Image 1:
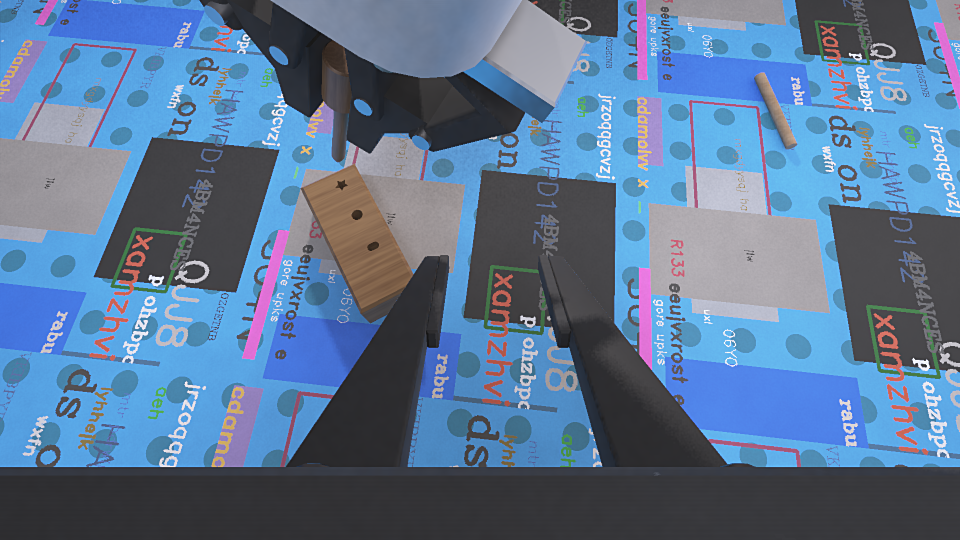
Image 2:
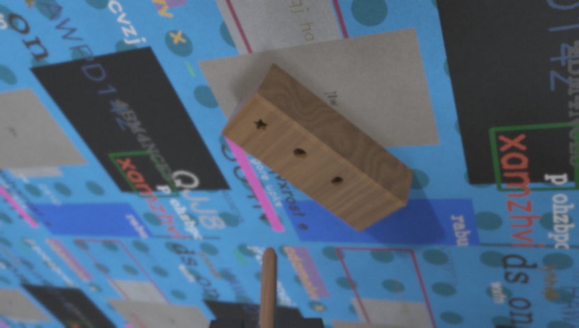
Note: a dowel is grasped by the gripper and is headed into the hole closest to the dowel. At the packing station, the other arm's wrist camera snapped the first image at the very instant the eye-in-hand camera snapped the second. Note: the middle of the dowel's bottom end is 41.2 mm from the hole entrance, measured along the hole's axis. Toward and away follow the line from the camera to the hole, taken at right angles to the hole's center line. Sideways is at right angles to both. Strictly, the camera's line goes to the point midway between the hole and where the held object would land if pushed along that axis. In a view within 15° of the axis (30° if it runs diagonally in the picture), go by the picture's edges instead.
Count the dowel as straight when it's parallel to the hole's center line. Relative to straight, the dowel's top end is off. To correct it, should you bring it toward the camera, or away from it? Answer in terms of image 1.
away
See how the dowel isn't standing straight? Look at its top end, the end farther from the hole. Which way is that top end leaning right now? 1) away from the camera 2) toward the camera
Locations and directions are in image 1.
2
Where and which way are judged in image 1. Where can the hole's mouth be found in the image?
(356, 214)
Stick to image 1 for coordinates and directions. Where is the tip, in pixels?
(337, 159)
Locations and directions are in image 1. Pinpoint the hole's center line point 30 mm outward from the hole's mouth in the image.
(335, 177)
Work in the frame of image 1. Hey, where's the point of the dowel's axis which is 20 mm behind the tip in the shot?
(340, 124)
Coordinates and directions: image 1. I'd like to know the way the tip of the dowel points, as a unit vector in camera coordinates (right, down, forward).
[-0.33, 0.28, 0.90]
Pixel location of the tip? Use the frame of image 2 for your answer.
(269, 249)
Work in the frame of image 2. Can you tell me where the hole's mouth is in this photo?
(299, 153)
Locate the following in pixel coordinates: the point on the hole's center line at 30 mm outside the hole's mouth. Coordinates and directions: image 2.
(271, 221)
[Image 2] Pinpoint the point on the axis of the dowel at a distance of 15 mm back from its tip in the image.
(268, 294)
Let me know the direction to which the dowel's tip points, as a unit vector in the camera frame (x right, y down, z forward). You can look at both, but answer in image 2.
[-0.01, -0.63, 0.77]
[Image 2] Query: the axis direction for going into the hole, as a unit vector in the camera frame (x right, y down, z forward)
[0.30, -0.68, 0.67]
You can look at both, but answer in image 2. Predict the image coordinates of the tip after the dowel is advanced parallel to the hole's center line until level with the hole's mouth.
(310, 151)
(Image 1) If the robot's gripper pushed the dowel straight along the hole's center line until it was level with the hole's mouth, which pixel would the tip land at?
(366, 214)
